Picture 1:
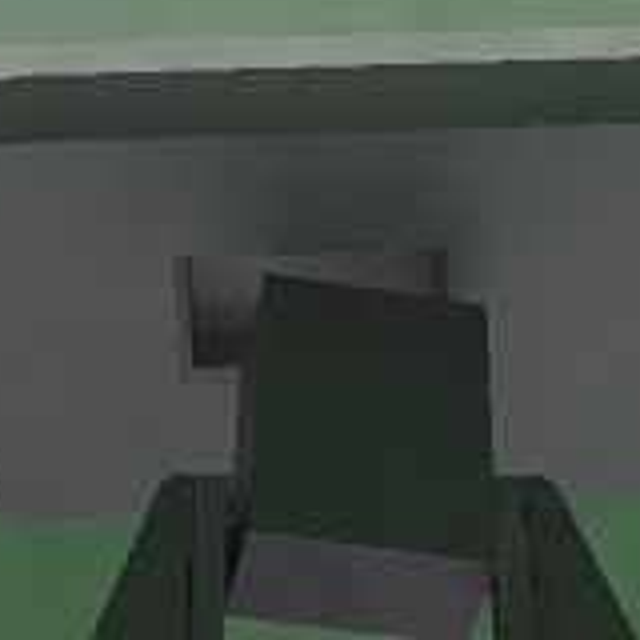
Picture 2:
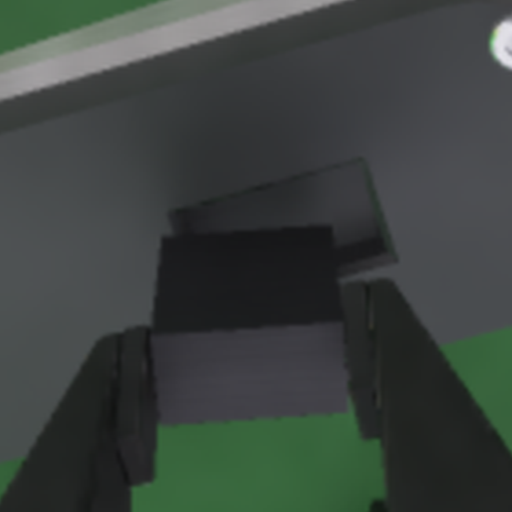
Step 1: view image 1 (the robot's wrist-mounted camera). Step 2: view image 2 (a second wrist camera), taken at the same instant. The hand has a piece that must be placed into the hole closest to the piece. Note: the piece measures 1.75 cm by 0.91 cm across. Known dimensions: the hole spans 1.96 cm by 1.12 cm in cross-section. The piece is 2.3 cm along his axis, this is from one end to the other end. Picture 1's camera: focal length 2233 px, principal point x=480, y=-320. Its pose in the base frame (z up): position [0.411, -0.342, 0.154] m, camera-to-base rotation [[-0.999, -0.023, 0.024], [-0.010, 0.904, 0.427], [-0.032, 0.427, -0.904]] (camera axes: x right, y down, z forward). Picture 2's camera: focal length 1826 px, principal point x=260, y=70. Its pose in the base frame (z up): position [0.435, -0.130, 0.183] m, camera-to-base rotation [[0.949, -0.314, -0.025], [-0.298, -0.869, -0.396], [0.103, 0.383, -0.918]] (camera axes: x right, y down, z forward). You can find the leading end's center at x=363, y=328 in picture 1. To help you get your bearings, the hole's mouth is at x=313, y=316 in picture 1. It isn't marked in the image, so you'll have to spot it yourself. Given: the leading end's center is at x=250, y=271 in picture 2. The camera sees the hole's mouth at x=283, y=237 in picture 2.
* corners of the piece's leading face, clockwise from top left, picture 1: x=264, y=271, x=486, y=304, x=458, y=383, x=241, y=352
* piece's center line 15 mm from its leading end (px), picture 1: x=360, y=490
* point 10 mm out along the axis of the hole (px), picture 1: x=312, y=408
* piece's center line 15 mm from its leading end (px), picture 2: x=250, y=334
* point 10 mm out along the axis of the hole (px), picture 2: x=285, y=287
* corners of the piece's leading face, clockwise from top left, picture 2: x=161, y=236, x=332, y=223, x=338, y=305, x=169, y=317
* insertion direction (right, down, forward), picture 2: [-0.01, -0.41, 0.91]
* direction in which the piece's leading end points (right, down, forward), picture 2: [-0.01, -0.30, 0.95]
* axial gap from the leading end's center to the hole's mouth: 0.3 cm
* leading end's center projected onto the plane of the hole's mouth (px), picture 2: x=250, y=256
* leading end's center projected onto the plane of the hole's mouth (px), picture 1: x=362, y=303

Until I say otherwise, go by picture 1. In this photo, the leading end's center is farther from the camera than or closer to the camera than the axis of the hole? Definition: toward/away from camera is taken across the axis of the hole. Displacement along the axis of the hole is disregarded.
closer

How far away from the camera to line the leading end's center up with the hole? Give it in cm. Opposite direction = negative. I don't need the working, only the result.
0.1

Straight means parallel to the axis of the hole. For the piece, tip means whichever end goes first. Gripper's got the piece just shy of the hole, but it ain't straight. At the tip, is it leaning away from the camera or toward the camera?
Toward

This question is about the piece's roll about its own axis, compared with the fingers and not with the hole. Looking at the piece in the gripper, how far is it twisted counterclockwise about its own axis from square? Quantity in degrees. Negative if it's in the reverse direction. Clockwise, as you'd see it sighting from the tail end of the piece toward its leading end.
-9

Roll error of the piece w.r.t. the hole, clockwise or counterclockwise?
clockwise

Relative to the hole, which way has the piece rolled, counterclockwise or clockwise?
clockwise

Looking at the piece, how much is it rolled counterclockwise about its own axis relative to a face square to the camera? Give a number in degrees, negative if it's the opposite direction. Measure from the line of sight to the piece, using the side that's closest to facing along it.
-12

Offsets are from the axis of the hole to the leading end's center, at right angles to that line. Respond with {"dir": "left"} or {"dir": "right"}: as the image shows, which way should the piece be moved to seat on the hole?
{"dir": "left"}
